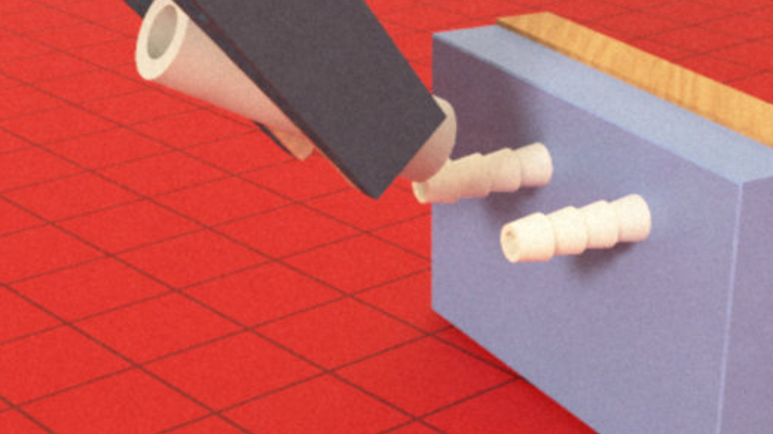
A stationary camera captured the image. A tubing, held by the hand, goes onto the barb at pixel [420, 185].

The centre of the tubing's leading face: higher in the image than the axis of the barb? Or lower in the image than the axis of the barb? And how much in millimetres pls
higher, 5.3 mm
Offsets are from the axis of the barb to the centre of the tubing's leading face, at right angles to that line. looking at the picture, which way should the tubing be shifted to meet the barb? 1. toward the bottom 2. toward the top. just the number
1
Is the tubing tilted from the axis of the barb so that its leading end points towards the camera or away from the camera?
away
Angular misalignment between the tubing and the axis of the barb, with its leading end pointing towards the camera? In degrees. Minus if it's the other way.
-12
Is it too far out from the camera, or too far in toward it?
Too far in toward the camera, 9.8 mm.
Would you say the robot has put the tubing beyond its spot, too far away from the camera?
No
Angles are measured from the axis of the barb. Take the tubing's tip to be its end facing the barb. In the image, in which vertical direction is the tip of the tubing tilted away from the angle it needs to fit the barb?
Down
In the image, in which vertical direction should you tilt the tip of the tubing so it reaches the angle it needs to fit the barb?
Up
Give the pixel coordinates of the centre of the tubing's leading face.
(429,141)
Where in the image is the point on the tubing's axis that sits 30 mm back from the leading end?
(223,57)
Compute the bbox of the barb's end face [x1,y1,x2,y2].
[412, 168, 428, 203]
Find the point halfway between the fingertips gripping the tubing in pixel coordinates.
(363,135)
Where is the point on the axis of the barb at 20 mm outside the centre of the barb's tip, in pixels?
(278,211)
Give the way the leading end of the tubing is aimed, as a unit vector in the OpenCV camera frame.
[0.73, 0.21, 0.65]
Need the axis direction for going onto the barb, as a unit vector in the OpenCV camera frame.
[0.86, -0.22, 0.47]
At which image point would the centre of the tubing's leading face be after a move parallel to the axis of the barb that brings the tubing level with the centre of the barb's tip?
(447,138)
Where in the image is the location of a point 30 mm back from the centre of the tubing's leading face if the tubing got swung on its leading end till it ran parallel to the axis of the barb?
(199,179)
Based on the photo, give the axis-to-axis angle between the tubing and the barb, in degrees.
28 deg
